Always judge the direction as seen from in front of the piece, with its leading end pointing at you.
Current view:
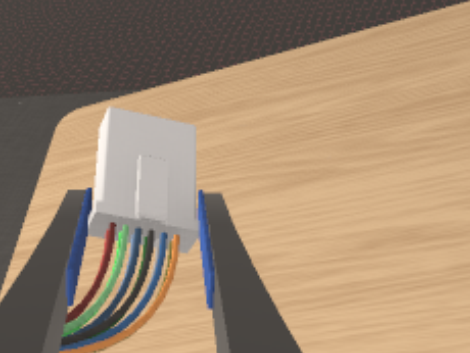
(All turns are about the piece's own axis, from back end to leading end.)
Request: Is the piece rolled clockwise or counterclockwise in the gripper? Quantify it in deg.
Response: Counterclockwise, 17°
